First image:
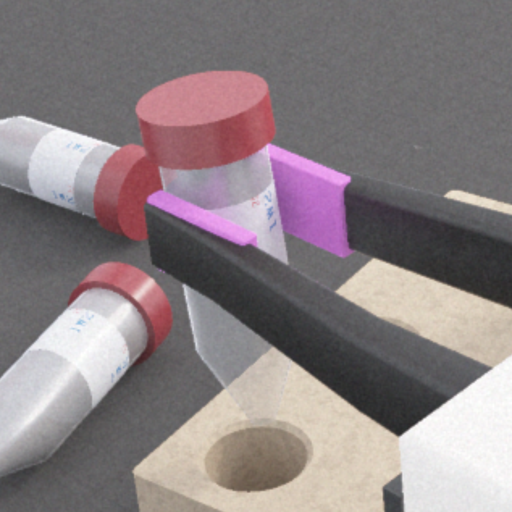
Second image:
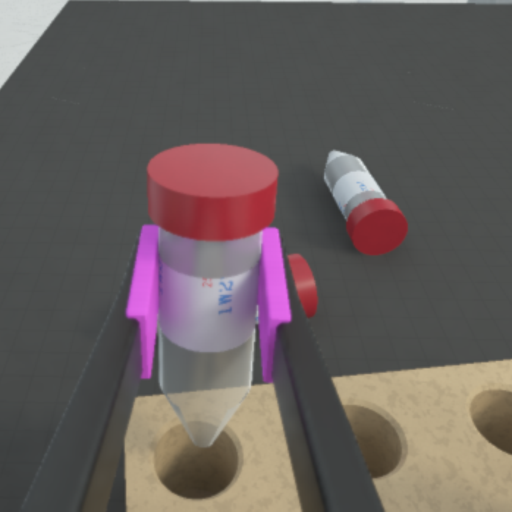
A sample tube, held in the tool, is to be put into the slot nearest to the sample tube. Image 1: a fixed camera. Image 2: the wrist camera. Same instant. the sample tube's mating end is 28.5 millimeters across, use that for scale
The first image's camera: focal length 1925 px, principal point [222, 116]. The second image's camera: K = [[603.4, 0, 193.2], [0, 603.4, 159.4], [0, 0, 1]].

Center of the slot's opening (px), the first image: [255, 454]
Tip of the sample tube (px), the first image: [263, 418]
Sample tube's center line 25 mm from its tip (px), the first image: [248, 340]
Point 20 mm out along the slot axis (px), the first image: [248, 396]
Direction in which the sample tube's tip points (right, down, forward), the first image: [0.17, 0.91, 0.39]
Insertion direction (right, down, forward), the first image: [0.10, 0.88, 0.47]
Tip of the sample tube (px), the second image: [203, 438]
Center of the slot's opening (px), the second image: [196, 454]
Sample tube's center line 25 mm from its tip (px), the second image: [205, 379]
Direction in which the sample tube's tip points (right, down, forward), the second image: [-0.02, 0.92, 0.40]
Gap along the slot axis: 12.3 mm
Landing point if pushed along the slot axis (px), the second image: [202, 461]
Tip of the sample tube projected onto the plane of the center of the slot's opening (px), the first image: [267, 453]

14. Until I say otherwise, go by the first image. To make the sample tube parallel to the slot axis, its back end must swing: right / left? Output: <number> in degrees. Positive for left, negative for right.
-4

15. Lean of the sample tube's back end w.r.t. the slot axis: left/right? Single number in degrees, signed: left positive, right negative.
4

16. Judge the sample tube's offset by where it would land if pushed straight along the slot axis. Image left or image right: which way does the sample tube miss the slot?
Image right

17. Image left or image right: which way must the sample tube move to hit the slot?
Image left

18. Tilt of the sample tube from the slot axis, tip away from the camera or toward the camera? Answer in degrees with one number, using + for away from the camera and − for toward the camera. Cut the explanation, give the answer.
-5

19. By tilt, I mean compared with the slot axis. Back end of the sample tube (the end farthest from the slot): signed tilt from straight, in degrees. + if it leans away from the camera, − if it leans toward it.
5°

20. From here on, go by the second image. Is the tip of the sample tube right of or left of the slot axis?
Right
